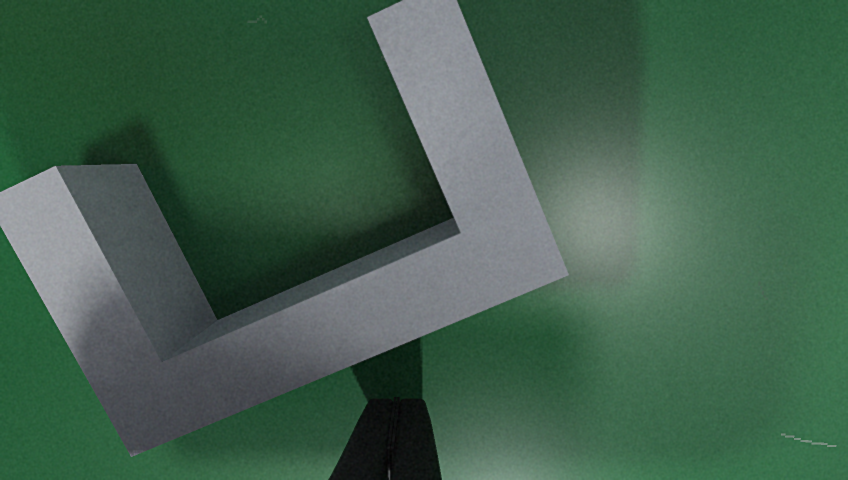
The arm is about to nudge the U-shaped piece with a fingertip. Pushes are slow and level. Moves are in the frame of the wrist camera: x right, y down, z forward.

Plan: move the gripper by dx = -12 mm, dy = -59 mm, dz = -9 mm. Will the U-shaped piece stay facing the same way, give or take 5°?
No

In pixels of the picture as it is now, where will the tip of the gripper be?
[346, 174]

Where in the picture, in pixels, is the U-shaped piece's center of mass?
[310, 259]
